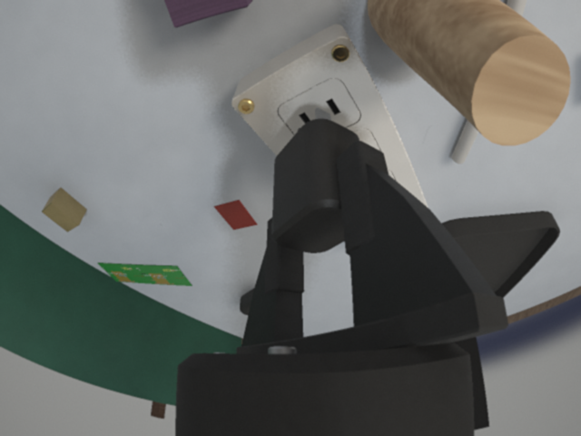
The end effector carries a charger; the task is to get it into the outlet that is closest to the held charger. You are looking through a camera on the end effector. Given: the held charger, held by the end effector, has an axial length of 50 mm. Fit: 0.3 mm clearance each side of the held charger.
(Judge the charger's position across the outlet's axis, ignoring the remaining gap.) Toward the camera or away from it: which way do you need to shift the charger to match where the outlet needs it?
Toward
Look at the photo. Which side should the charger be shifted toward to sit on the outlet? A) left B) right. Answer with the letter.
B
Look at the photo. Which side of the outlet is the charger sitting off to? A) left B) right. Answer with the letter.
A
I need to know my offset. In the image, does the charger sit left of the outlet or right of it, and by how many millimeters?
Left of it, 2.8 mm
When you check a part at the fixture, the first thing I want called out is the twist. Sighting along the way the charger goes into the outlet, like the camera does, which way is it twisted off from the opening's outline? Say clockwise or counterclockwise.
counterclockwise
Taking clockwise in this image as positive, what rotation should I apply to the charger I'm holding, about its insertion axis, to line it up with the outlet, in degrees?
+26°
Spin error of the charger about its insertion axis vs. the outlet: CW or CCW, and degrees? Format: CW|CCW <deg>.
CCW 26
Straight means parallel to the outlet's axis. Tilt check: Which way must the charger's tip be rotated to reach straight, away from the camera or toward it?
The tip must be rotated 9° away from the camera.
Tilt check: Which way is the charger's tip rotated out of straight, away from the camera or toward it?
The tip is rotated 9° toward the camera.
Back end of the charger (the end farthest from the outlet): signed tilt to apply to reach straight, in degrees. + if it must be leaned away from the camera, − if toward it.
-9°
